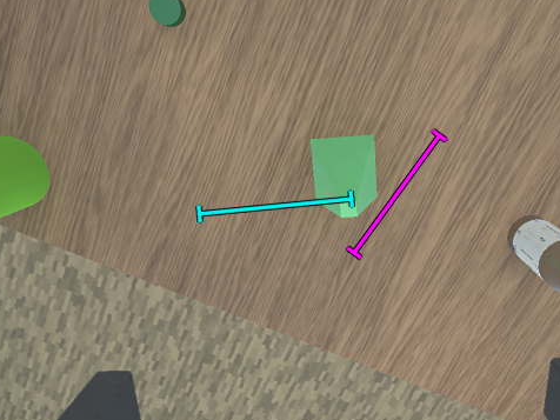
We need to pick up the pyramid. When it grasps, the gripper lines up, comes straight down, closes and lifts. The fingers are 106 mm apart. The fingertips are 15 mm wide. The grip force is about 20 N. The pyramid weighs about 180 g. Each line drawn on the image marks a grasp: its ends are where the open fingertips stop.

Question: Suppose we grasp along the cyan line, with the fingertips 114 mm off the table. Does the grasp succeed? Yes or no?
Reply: No
